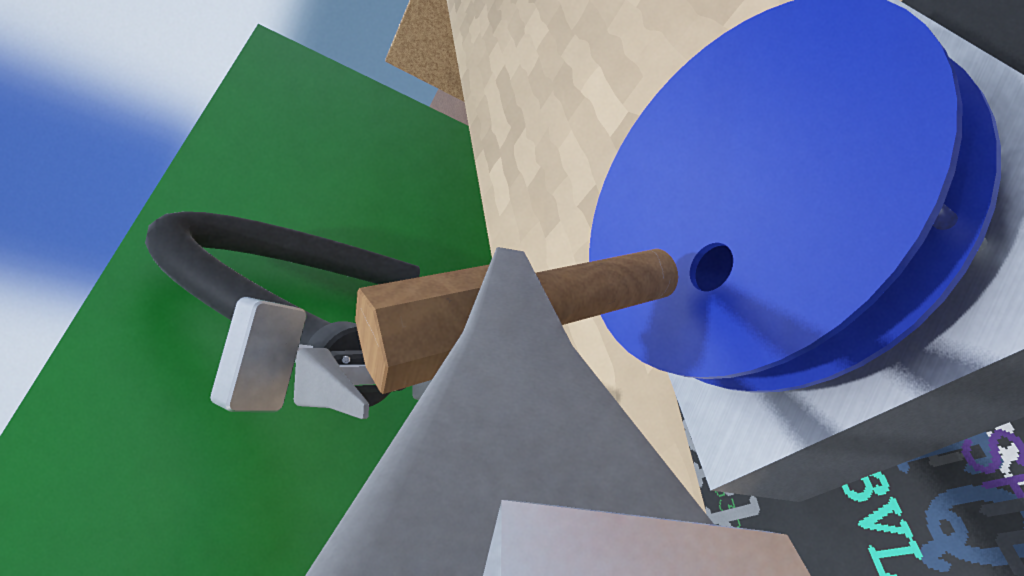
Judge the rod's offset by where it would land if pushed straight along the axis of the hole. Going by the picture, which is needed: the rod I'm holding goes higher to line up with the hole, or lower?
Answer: higher
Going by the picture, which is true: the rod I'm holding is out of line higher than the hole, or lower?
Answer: lower
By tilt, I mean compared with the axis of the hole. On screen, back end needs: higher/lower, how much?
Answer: Higher, 25°
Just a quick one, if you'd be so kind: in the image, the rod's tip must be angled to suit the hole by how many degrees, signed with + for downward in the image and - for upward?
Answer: +25°
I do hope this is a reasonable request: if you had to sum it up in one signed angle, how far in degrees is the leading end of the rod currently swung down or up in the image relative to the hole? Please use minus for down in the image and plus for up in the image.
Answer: +25°
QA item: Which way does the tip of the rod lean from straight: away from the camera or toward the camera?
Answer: The tip leans 10° away from the camera.
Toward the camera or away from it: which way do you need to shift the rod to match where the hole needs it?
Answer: Toward
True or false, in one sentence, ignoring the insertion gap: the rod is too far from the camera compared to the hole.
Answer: True, it is too far from the camera.
